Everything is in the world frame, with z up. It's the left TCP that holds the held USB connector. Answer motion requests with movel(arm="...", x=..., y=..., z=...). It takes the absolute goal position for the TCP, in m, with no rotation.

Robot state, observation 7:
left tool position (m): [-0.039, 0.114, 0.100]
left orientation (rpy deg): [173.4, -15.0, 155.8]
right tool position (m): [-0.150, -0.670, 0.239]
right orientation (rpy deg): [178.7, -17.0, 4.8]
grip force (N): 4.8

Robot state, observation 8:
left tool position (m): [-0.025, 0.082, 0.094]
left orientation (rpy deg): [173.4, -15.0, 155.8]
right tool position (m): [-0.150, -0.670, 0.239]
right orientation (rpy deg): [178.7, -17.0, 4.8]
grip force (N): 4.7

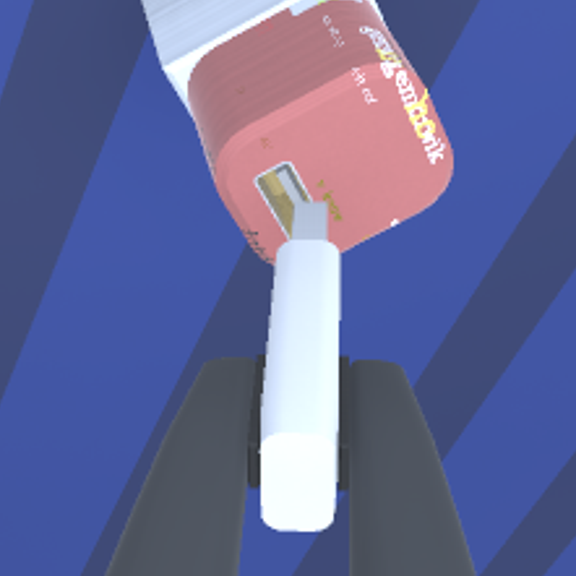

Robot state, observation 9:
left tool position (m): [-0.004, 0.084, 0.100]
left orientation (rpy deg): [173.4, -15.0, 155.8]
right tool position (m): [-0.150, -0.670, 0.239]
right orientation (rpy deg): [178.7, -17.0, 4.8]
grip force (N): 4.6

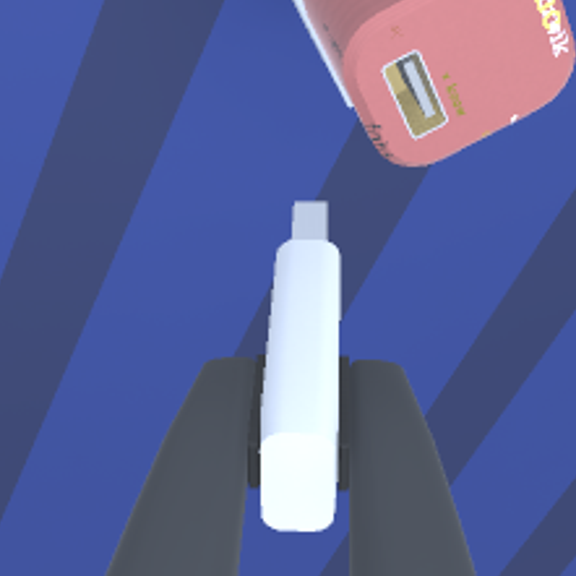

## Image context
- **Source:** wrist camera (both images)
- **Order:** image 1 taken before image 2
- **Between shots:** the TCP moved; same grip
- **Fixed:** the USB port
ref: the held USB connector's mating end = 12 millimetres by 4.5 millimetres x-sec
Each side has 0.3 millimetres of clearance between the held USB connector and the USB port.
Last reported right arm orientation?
[178.7, -17.0, 4.8]

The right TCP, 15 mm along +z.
movel(arm="right", x=-0.150, y=-0.670, z=0.254)
